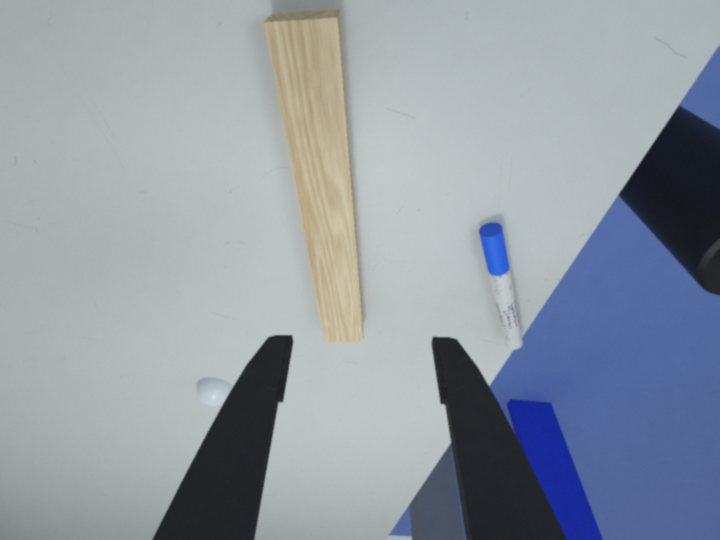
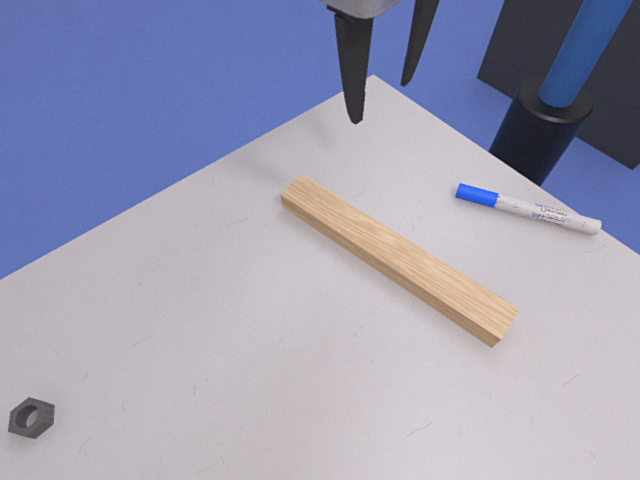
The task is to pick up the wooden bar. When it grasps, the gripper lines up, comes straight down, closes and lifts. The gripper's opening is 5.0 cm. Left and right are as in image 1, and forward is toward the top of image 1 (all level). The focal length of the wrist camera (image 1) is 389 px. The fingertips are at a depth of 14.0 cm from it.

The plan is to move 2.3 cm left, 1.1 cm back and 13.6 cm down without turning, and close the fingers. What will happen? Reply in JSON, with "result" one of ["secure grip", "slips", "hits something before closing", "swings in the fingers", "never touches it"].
{"result": "secure grip"}

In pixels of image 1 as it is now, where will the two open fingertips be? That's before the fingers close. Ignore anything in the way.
(288, 178) and (366, 179)
